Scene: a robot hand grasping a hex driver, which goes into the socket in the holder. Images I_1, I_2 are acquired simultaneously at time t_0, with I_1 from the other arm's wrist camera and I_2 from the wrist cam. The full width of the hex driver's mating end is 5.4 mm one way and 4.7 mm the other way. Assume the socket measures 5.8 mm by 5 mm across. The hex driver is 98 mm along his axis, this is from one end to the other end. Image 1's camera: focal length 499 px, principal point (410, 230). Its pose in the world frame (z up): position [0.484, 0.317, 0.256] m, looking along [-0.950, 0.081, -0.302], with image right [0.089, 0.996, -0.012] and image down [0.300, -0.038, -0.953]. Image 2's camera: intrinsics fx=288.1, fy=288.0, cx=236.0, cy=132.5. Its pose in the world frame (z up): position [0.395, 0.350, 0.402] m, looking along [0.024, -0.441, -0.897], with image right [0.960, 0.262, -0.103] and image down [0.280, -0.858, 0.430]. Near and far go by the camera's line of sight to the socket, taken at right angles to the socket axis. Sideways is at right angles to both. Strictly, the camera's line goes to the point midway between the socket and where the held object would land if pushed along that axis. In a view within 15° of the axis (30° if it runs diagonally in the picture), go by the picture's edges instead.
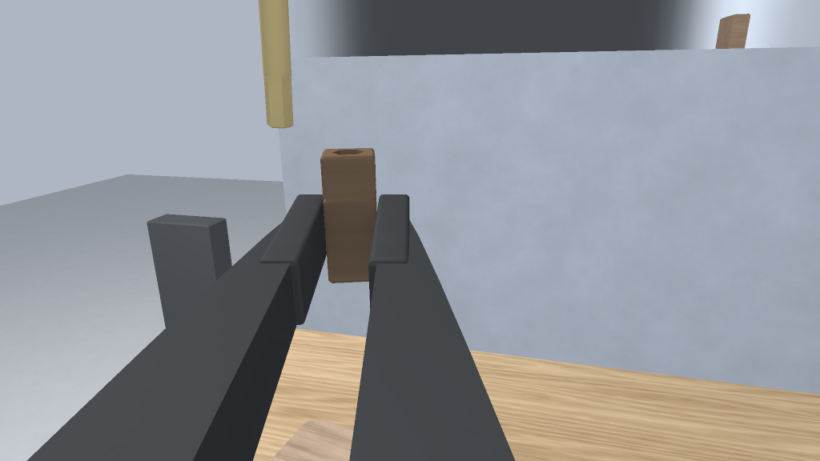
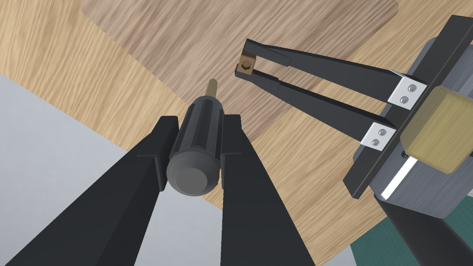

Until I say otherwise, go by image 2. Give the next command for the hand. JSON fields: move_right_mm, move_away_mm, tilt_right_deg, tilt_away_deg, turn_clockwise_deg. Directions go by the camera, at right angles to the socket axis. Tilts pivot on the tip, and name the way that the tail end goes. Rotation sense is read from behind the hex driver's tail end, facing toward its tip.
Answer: {"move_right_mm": 13.5, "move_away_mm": -15.7, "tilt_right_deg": -5, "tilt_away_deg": 3, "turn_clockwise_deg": -5}
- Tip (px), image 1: (280, 126)
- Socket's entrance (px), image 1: (348, 152)
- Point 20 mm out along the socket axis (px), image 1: (342, 32)
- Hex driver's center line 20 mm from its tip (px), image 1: (274, 20)
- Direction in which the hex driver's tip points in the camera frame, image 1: [-0.05, 0.91, 0.40]
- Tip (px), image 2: (213, 82)
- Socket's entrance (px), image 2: (246, 65)
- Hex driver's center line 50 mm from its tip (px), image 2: (206, 114)
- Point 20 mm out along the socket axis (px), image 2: (244, 74)
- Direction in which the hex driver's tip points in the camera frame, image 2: [-0.02, -0.41, 0.91]
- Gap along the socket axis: 3.0 mm
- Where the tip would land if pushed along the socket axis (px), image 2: (213, 81)
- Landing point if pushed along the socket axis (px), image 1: (281, 140)

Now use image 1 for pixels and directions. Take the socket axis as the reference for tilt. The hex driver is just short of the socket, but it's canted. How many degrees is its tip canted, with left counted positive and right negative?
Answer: +2°

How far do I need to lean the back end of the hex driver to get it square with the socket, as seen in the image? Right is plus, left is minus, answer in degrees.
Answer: -2°
